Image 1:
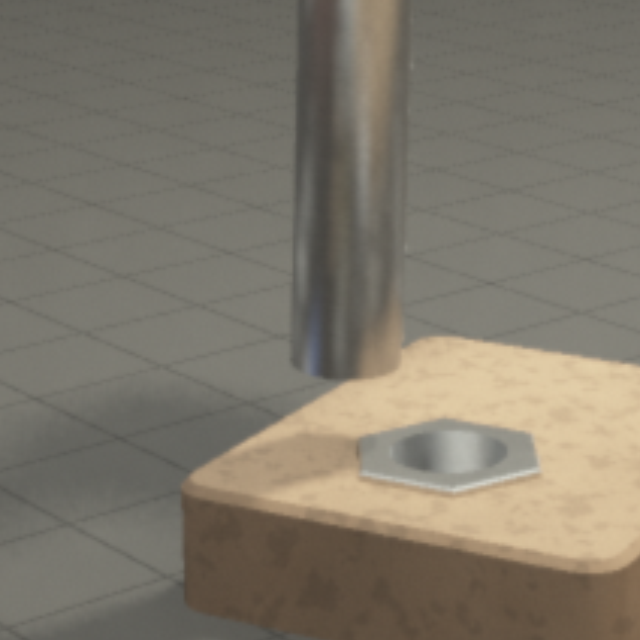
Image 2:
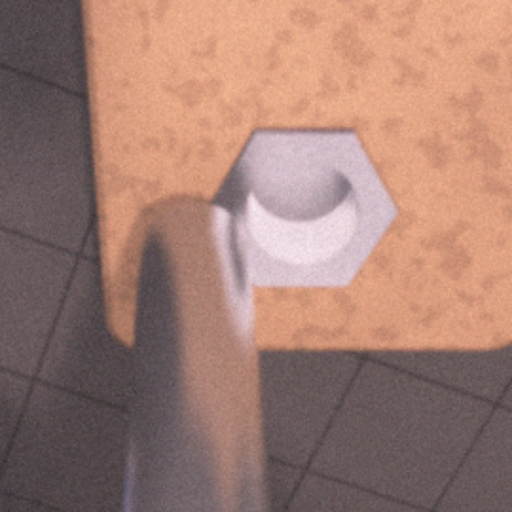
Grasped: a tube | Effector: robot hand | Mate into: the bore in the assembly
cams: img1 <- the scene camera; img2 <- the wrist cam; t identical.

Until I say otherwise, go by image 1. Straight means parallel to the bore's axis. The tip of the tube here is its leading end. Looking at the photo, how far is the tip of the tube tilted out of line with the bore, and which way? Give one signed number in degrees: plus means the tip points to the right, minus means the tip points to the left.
-2°
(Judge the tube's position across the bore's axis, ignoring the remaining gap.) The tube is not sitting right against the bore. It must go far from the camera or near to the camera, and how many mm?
Near to the camera, by 6.9 mm.
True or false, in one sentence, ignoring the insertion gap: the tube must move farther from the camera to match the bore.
False, it must not move farther from the camera.
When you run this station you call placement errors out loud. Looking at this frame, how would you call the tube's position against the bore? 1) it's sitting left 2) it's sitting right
1
